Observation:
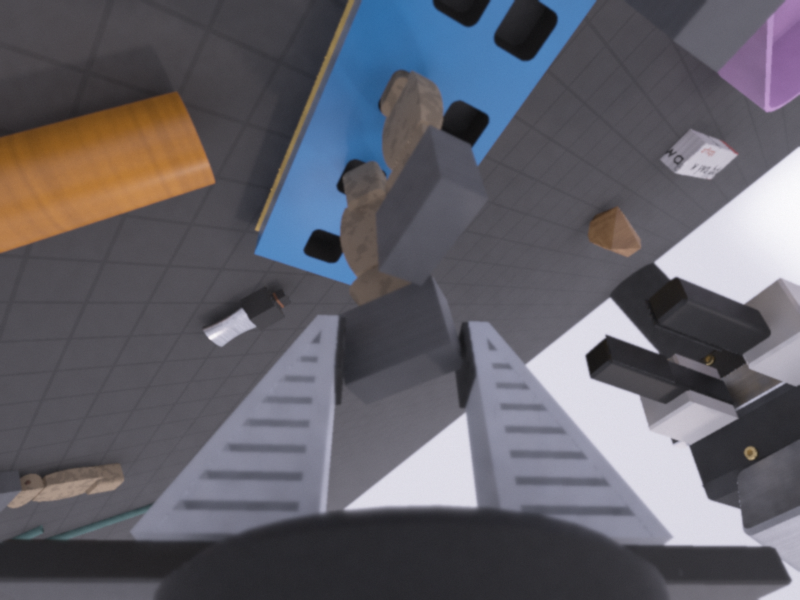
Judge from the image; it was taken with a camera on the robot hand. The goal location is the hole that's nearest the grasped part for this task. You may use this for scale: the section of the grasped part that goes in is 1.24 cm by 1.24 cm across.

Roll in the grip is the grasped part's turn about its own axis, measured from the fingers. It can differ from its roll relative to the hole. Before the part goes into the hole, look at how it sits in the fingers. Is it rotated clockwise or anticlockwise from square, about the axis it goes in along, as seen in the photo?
It's rotated anticlockwise from square.
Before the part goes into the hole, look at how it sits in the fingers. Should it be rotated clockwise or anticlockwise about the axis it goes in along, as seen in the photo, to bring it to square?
It should be rotated clockwise.
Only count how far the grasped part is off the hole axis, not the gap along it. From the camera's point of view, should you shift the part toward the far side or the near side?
The far side
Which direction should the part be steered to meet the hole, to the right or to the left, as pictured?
It should be steered to the left.
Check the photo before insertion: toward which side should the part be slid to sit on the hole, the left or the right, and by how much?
The left, 1.7 mm
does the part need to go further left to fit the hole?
yes
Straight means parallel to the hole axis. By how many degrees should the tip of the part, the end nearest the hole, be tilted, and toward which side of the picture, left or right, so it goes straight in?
6° to the right
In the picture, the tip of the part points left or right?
left
